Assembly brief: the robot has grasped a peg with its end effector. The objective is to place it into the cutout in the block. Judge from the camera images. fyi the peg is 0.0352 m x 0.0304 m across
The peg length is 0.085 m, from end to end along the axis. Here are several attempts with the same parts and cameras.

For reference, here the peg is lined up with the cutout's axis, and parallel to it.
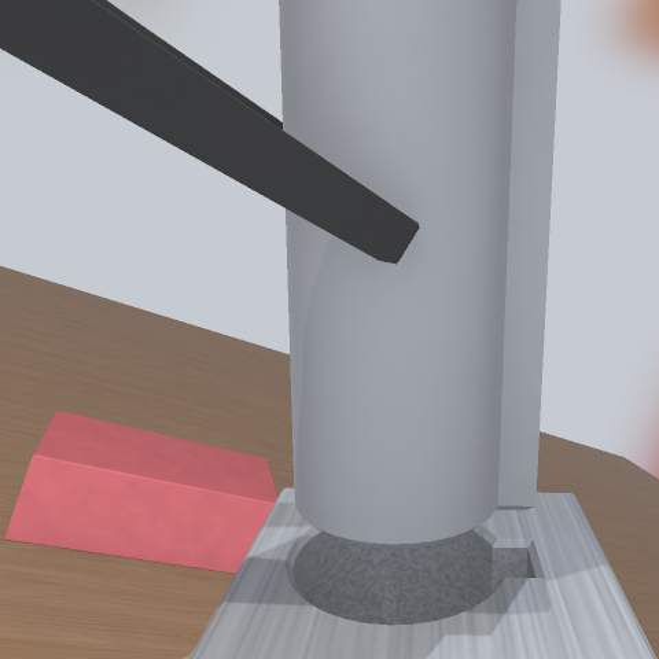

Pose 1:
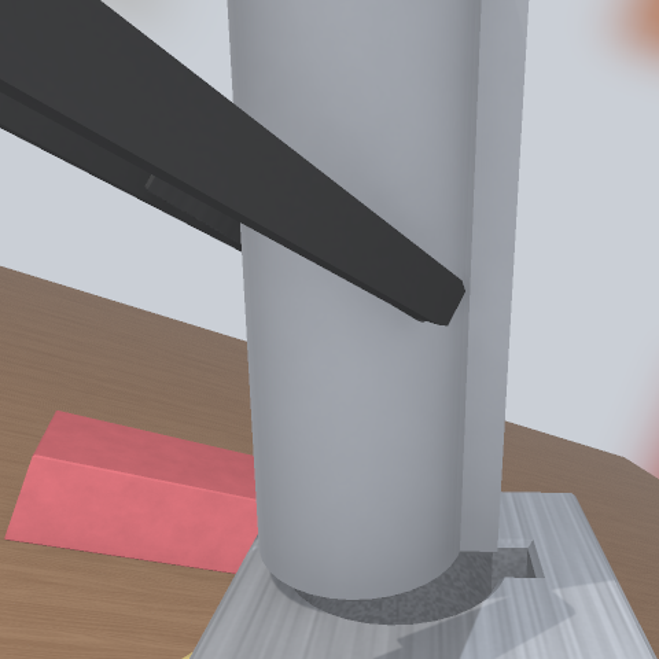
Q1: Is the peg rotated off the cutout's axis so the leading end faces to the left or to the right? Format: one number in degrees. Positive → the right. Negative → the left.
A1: 0
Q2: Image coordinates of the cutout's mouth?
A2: [397, 555]
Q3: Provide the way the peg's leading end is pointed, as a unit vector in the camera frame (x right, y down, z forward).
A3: [-0.02, 0.96, 0.27]

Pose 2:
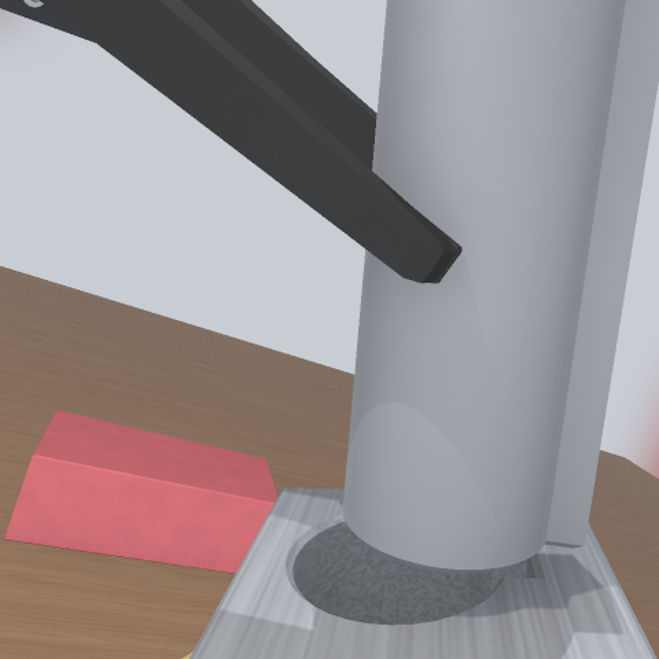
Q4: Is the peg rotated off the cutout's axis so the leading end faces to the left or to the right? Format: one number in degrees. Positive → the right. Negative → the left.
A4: -5
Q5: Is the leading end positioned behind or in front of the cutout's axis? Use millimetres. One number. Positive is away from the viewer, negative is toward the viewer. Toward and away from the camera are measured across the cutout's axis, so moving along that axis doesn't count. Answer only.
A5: -1.1
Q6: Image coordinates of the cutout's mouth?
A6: [397, 555]
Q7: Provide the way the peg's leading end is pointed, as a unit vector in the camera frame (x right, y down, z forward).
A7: [-0.10, 0.98, 0.17]
